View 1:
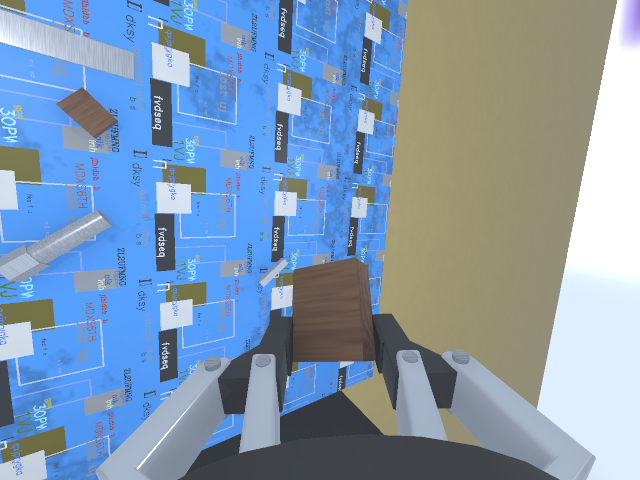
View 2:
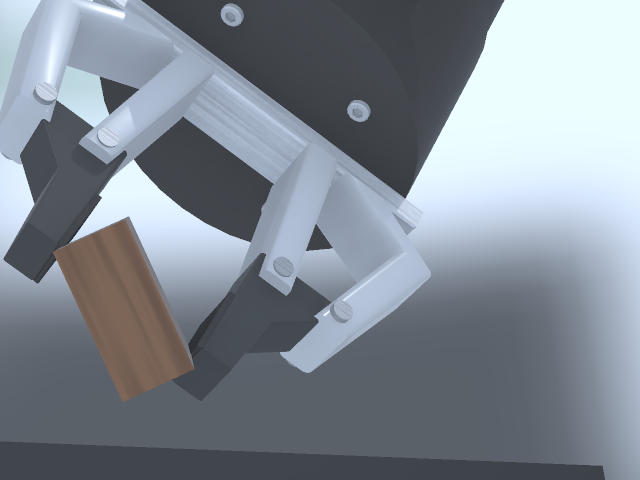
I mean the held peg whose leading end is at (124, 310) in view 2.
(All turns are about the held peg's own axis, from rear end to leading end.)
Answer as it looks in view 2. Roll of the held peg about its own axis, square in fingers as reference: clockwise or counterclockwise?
Clockwise

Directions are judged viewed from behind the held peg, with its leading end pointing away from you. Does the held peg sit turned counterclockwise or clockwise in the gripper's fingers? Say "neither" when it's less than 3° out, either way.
Counterclockwise

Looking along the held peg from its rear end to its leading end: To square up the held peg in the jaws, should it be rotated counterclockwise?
No

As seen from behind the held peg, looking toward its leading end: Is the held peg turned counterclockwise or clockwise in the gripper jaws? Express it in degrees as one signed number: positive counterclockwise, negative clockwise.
29
